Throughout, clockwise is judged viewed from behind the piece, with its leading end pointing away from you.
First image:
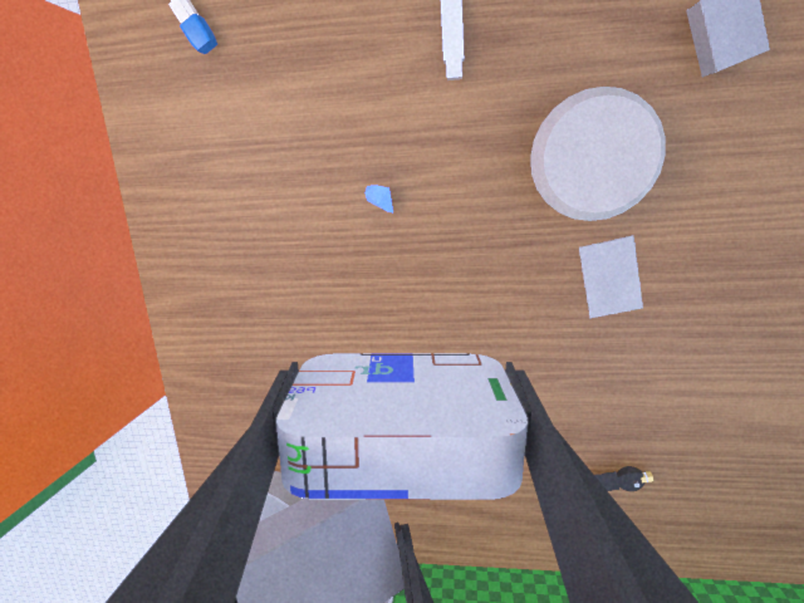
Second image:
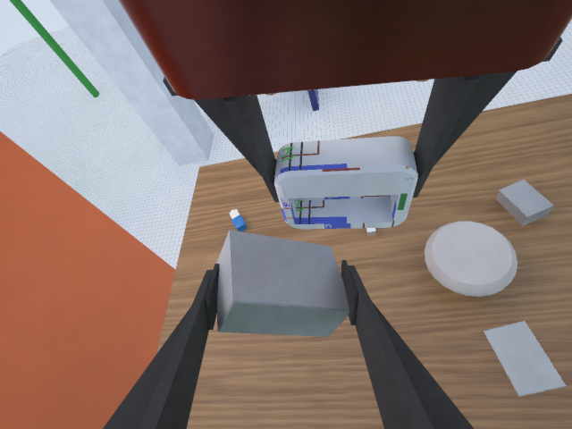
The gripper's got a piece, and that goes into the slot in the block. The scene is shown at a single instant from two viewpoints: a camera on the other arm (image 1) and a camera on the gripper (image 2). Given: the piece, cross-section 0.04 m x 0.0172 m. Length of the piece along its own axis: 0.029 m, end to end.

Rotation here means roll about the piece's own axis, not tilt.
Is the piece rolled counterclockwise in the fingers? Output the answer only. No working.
No
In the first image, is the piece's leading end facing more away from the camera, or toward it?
Toward
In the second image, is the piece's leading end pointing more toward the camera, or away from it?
Away
